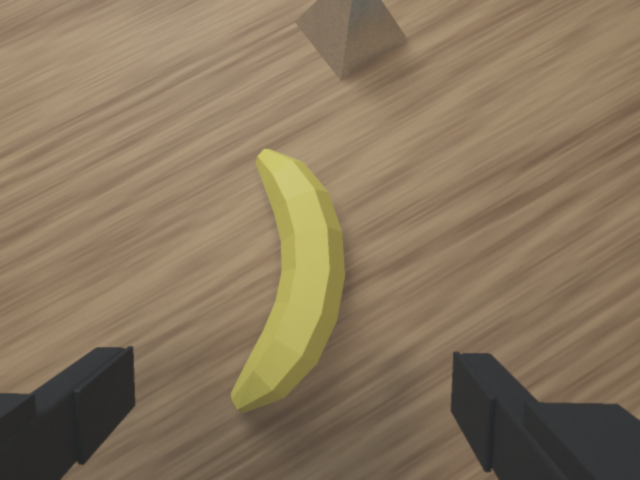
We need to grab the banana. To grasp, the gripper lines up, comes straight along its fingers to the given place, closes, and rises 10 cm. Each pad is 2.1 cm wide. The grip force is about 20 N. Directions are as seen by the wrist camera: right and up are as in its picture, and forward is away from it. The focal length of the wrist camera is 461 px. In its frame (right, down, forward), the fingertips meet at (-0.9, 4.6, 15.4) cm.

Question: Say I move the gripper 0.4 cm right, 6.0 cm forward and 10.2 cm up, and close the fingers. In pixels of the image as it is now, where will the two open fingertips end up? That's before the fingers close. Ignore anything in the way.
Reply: (193, 119) and (422, 121)

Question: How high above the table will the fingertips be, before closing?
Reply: 3.1 cm

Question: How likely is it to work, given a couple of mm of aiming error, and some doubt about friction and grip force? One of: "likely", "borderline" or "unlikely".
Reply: unlikely

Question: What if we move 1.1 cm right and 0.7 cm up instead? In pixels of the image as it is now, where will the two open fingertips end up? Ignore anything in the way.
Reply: (168, 354) and (485, 359)

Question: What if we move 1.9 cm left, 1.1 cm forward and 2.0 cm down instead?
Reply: (94, 423) and (390, 428)

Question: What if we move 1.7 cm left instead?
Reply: (83, 376) and (400, 381)

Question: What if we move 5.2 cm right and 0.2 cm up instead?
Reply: (288, 368) and (606, 374)

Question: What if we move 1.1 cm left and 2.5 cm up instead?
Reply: (103, 301) and (419, 305)
